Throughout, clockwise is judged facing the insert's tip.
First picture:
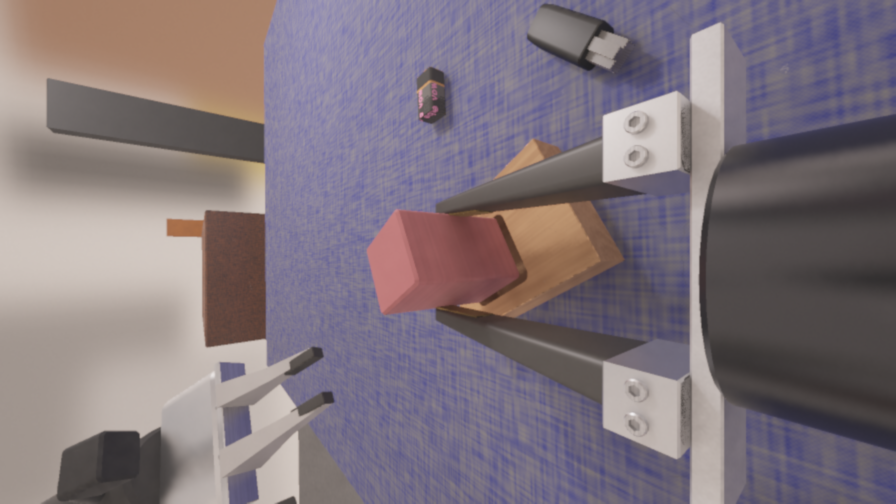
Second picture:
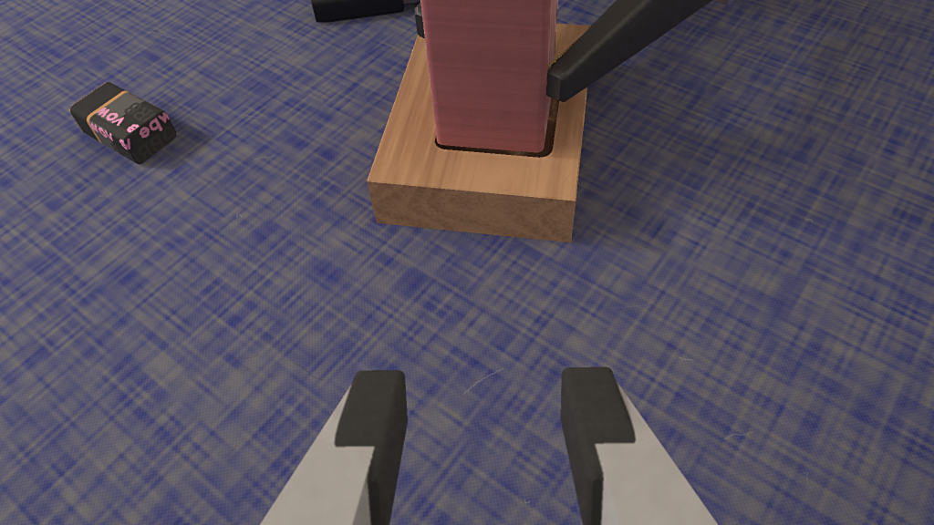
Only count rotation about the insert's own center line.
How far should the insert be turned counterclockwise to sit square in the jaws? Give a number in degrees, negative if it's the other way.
30

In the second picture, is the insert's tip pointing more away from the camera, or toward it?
away
